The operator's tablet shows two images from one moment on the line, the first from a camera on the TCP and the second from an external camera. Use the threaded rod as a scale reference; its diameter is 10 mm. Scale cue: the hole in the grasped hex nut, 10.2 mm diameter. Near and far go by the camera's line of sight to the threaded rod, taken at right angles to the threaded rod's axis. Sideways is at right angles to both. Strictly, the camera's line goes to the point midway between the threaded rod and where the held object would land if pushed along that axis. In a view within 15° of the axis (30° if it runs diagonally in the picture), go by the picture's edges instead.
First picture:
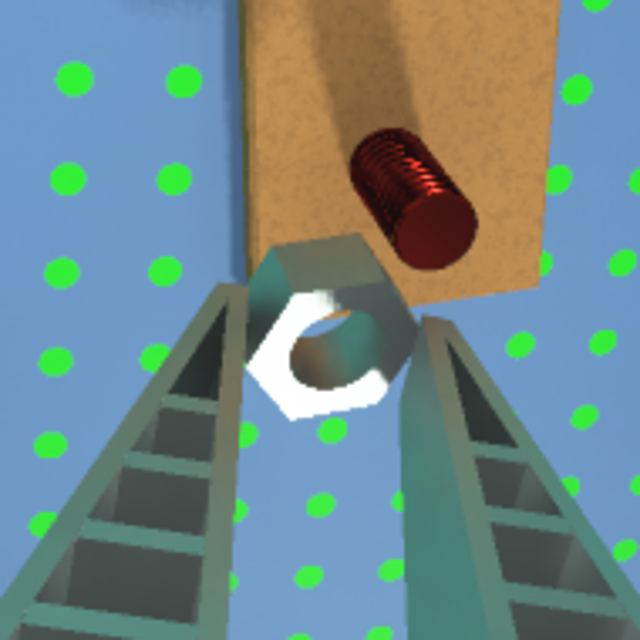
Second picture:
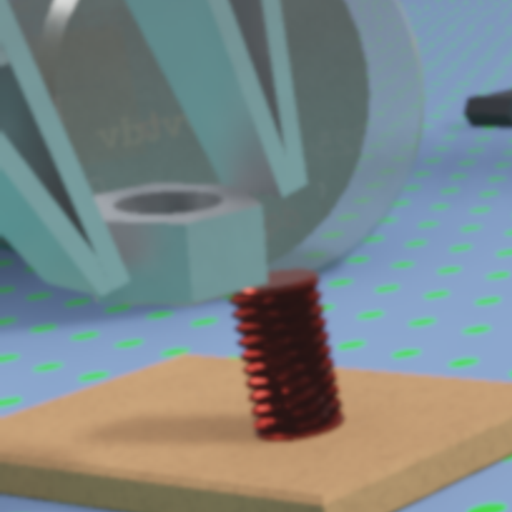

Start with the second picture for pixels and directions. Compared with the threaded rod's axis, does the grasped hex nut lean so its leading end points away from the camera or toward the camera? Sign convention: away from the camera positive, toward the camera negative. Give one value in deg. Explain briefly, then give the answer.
Leading end at (175, 282)
10 mm back along its center line: (167, 188)
If it were straight, that would be at (156, 187)
The difference has a component of 1.1 px toward the camera
At about 1.44 px/mm, that's 1.1 / 1.44 = 0.8 mm
Its back end leans asin(0.8 / 10) = 5° that way, so its leading end points away from the camera
So: 5
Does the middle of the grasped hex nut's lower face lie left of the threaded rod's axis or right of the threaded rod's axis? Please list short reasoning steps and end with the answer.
Leading end at (175, 282), threaded rod at (272, 279)
Gap along the axis ≈ 3.6 mm
Pushed straight on, it lands at (182, 316)
Its miss has a component of 95.2 px left
Scale that way ≈ 10.14 px/mm
Offset = 95.2 / 10.14 = 9.4 mm
So: Left
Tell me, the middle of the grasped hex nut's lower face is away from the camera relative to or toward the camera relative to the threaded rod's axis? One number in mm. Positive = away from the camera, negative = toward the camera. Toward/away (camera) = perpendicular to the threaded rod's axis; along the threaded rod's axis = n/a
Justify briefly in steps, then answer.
The second picture: leading end at (175, 282), threaded rod at (272, 279)
The first picture: leading end at (312, 299), threaded rod at (436, 233)
Let g be the gap along the axis, d the offset away from the second picture's camera, and s the offset to the right in the second picture
s ≈ -9.4 mm
In the second picture it looks 1.2 mm out along the axis: 0.98 g + 0.2 d = 1.2
In the first picture it looks -14.4 mm across the axis (right is positive): 0.94 d + 0.33 s = -14.4
Solving: g = 3.7 mm, d = -12.0 mm
So: -12.0
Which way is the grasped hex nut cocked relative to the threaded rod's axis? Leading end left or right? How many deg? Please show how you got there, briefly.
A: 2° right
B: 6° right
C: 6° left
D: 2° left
Leading end at (175, 282)
10 mm back along its center line: (167, 188)
If it were straight, that would be at (156, 187)
The difference has a component of 10.8 px right
At about 10.82 px/mm, that's 10.8 / 10.82 = 1.0 mm
Its back end leans asin(1.0 / 10) = 6° that way, so its leading end points left
So: C
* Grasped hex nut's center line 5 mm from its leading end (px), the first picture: (326, 329)
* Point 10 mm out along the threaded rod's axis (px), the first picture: (470, 280)
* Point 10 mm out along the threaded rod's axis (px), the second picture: (255, 190)
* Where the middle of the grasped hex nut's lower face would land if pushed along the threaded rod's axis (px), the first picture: (303, 281)
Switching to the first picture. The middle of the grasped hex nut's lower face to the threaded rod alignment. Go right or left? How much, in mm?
Right, 14.8 mm
